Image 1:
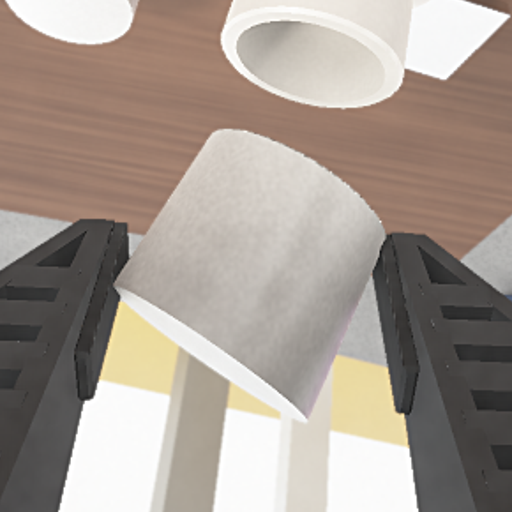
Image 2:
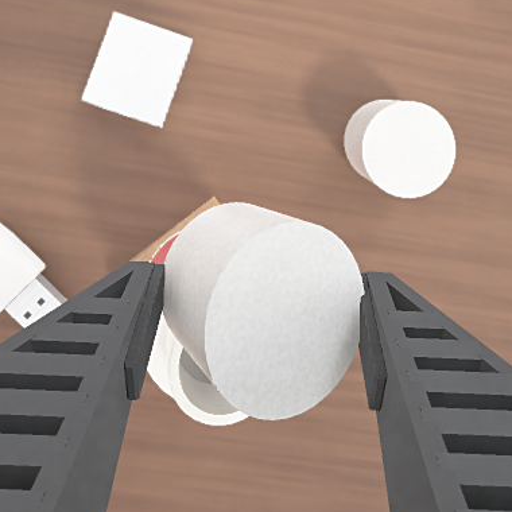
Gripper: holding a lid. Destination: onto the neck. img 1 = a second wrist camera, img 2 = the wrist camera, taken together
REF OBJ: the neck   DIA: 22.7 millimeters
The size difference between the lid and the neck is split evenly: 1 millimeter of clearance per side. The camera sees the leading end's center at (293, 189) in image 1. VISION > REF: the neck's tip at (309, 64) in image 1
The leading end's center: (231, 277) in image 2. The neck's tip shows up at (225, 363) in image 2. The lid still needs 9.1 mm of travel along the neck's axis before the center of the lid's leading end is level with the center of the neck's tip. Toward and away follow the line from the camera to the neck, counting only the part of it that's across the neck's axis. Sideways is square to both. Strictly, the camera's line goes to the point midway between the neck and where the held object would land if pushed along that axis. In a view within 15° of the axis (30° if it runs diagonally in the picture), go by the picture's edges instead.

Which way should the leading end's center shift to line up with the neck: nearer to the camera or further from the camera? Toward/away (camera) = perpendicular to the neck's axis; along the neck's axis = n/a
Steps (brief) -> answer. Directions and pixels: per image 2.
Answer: Image 2: leading end at (231, 277), neck at (225, 363)
Image 1: leading end at (293, 189), neck at (309, 64)
Let g be the gap along the axis, d the offset away from image 2's camera, and s the offset to the right in image 2
s ≈ 6.7 mm
In image 2 it looks -12.8 mm out along the axis: 0.4 g + 0.91 d - 0.07 s = -12.8
In image 1 it looks 17.0 mm out along the axis: 0.88 g - 0.43 d + 0.22 s = 17.0
Solving: g = 9.1 mm, d = -17.5 mm
Final answer: Further
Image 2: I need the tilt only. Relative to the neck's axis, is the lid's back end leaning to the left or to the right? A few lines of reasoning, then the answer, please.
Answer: Leading end at (231, 277)
20 mm back along its center line: (284, 312)
If it were straight, that would be at (250, 313)
The difference has a component of 32.3 px to the right
At about 6.84 px/mm, that's 32.3 / 6.84 = 4.7 mm
Its back end leans asin(4.7 / 20) = 14° that way, so its leading end points to the left
Final answer: Right
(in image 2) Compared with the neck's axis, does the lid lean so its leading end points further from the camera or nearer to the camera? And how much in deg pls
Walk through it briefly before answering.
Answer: Leading end at (231, 277)
20 mm back along its center line: (284, 312)
If it were straight, that would be at (250, 313)
The difference has a component of 16.5 px further from the camera
At about 6.84 px/mm, that's 16.5 / 6.84 = 2.4 mm
Its back end leans asin(2.4 / 20) = 7° that way, so its leading end points nearer to the camera
Final answer: Nearer, 7°
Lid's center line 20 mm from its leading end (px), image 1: (215, 334)
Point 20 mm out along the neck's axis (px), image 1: (269, 229)
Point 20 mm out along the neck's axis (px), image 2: (242, 418)
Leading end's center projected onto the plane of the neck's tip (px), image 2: (224, 265)
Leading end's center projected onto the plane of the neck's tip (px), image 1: (307, 128)
